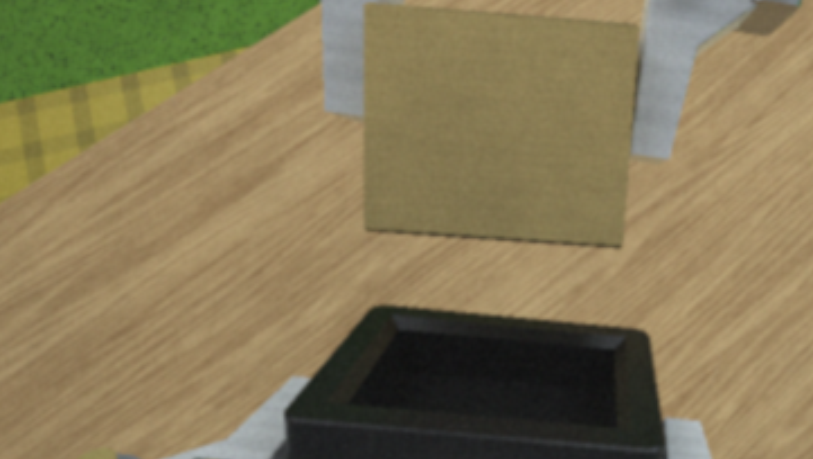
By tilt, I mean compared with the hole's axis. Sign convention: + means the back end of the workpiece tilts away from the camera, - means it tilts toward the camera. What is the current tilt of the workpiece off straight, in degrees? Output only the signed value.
+9
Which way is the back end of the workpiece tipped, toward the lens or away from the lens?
Away from the lens
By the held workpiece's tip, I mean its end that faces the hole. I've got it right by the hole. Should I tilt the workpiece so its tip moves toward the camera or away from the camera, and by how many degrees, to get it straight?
Tip away from the camera, 9°
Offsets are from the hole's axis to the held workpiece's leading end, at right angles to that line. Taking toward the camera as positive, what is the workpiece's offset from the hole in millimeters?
-11.9 mm
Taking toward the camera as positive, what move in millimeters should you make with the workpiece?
11.9 mm
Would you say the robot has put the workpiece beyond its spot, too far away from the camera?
Yes
